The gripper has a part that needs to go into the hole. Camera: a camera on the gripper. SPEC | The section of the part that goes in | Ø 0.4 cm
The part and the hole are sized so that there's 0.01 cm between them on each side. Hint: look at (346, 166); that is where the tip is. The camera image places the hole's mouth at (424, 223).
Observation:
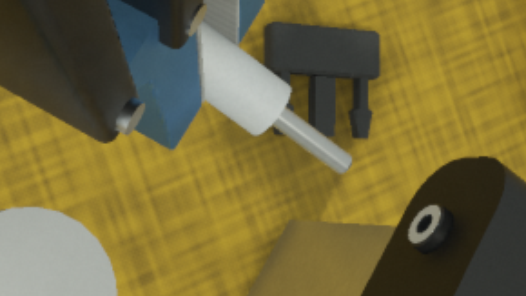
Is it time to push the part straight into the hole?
Yes. It's lined up and straight, so guide it straight in.
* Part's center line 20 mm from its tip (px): (262, 103)
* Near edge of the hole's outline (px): (429, 227)
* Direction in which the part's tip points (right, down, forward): [0.77, 0.57, 0.27]
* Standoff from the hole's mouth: 19 mm
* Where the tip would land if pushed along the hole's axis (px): (424, 223)
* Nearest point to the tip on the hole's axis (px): (346, 166)
